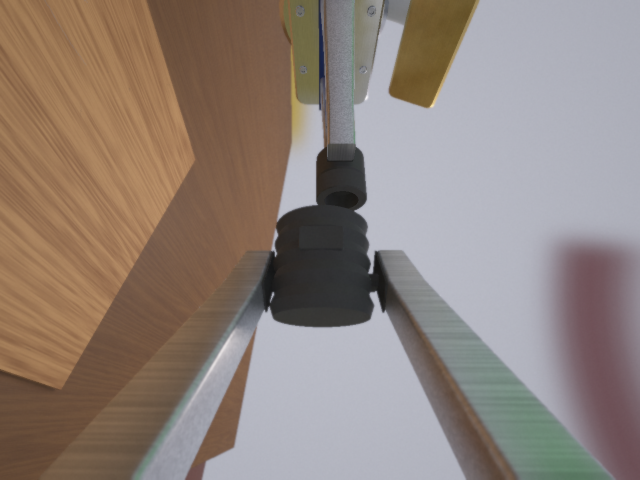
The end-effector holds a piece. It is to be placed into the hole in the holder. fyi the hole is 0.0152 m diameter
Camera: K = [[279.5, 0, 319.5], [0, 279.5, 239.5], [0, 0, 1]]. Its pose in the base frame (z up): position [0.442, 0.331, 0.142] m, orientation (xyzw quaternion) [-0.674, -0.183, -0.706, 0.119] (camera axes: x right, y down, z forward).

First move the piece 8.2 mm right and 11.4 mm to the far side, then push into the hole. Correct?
No. Swing the piece's back end 2° to the far side, pivoting on its tip. Then make that move, and push it straight in.

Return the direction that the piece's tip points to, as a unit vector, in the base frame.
[0.04, 1.00, -0.07]

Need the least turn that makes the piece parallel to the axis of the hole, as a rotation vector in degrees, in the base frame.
[0, 0, 2]

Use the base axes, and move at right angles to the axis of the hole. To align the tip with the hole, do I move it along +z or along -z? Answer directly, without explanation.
+z

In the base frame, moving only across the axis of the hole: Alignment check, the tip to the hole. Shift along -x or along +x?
+x

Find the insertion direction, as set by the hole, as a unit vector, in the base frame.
[0.00, 1.00, -0.08]
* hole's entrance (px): [341, 200]
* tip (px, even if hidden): [321, 212]
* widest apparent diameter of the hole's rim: 34 px
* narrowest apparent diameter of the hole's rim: 18 px
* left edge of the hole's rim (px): [324, 201]
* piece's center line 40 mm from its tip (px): [321, 316]
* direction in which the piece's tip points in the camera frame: [0.00, -0.89, 0.45]
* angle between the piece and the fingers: 37°
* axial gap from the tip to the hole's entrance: 12.6 mm
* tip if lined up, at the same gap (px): [342, 225]
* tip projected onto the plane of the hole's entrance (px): [321, 186]
